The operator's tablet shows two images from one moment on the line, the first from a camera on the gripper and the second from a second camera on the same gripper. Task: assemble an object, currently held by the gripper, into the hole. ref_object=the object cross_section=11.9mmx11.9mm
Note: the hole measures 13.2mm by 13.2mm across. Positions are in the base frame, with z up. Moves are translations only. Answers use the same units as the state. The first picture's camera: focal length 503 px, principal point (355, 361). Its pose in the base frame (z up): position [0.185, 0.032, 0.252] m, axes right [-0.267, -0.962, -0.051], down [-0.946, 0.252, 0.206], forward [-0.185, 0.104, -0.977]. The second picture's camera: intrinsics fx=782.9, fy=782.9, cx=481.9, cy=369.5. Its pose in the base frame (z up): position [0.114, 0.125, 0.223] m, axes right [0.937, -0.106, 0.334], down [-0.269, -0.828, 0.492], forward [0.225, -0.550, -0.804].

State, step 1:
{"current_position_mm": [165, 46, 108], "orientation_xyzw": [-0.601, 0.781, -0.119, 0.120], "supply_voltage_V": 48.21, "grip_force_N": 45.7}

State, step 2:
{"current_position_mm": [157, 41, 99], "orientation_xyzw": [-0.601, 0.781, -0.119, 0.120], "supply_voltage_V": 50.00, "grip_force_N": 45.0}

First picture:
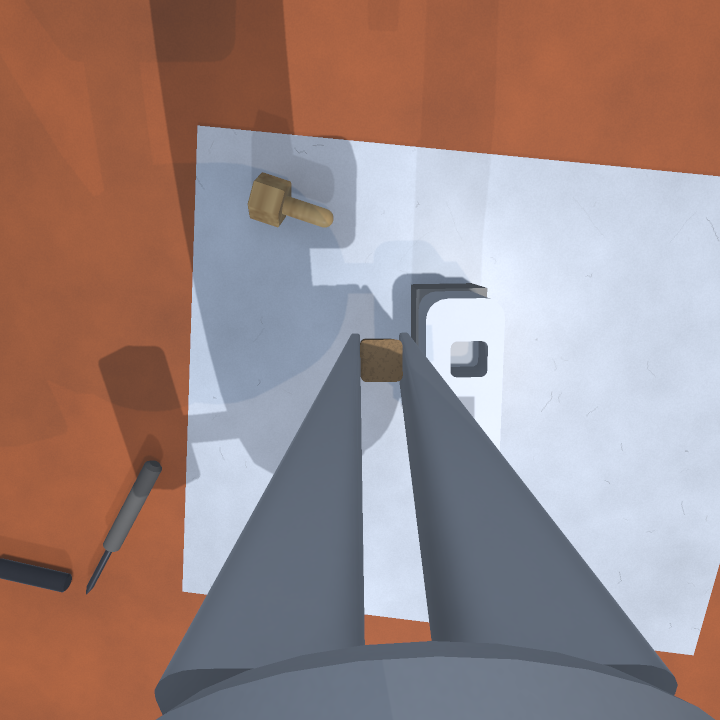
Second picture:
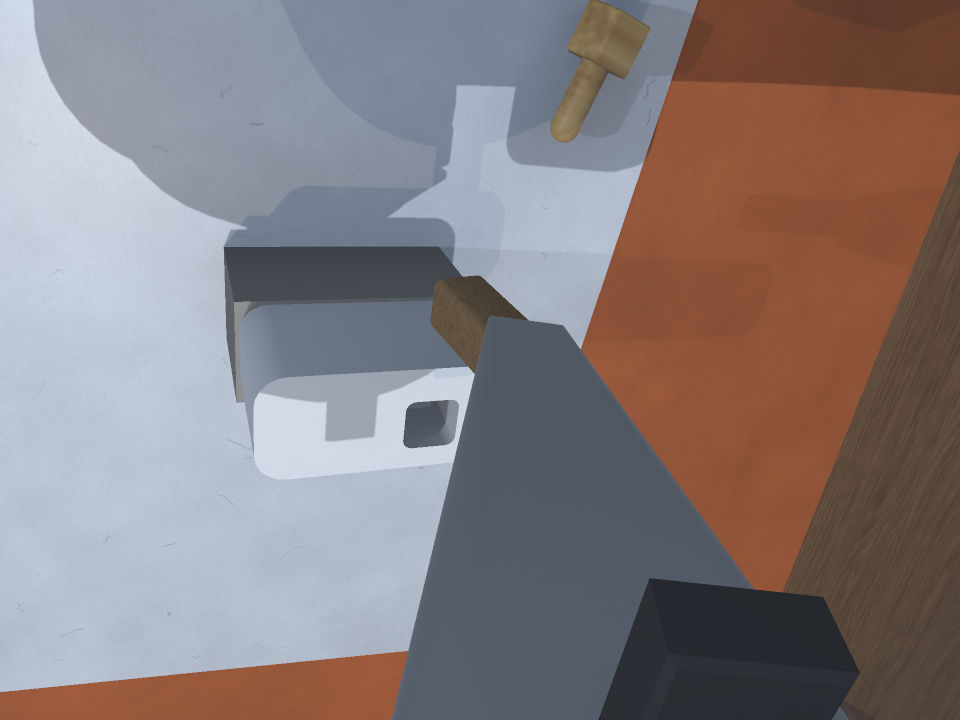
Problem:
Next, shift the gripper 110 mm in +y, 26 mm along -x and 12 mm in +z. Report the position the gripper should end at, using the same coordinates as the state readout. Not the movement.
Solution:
[131, 151, 111]

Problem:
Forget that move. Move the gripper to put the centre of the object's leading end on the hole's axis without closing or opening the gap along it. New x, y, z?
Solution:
[147, 10, 99]
